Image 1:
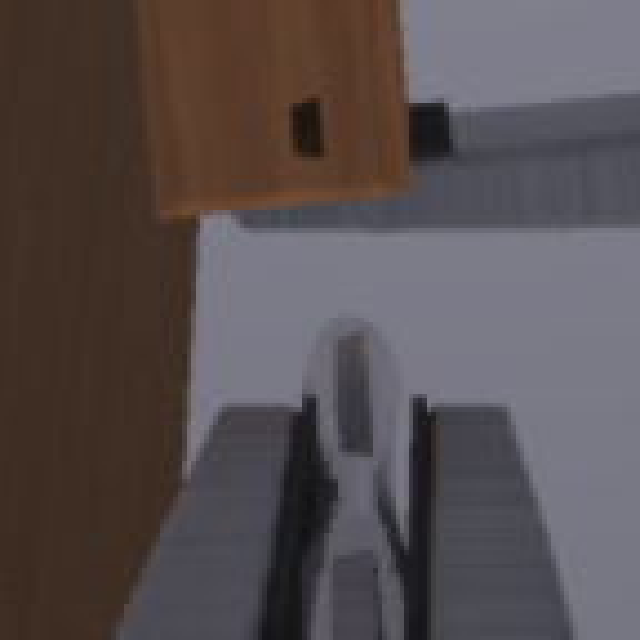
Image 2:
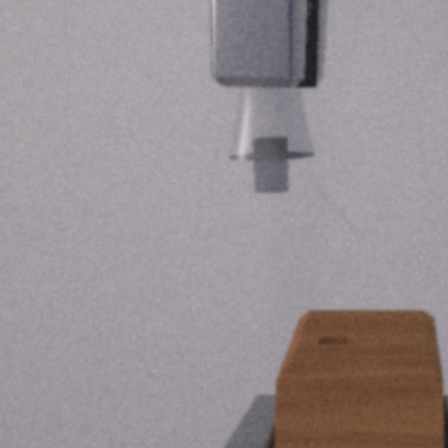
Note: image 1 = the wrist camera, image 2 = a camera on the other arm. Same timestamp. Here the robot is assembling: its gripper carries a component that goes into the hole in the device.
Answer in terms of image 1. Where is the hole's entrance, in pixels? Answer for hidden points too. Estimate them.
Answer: (306, 129)

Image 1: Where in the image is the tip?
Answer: (352, 362)

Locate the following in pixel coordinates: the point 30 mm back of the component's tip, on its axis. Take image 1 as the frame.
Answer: (358, 608)

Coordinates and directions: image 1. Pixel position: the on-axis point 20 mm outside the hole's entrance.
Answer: (295, 216)

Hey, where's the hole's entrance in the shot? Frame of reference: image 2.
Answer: (335, 340)

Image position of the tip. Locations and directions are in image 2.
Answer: (272, 191)

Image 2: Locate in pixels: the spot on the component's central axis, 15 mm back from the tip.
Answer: (270, 101)

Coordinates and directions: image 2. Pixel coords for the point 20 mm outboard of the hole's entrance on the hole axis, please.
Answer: (335, 224)

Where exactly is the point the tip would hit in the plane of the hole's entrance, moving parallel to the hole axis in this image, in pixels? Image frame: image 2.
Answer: (272, 351)

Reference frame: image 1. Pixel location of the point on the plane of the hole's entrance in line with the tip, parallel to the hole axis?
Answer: (358, 224)

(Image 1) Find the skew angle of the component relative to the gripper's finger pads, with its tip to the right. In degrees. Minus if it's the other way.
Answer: -4

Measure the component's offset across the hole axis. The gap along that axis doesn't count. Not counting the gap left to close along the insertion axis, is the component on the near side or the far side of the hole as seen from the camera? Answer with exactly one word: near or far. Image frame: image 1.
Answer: far

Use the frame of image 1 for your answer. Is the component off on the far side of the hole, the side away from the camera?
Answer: Yes

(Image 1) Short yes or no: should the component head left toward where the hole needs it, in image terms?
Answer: Yes

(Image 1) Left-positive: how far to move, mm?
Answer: 6.0 mm

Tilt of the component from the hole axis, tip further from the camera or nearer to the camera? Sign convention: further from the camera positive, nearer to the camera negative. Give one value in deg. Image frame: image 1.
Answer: -1

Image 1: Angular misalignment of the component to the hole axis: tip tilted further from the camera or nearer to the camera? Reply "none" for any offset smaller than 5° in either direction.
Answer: none

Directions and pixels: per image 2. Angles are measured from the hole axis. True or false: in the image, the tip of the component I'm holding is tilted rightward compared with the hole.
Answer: True

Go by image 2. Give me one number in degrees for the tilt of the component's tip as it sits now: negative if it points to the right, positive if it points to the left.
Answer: -2°
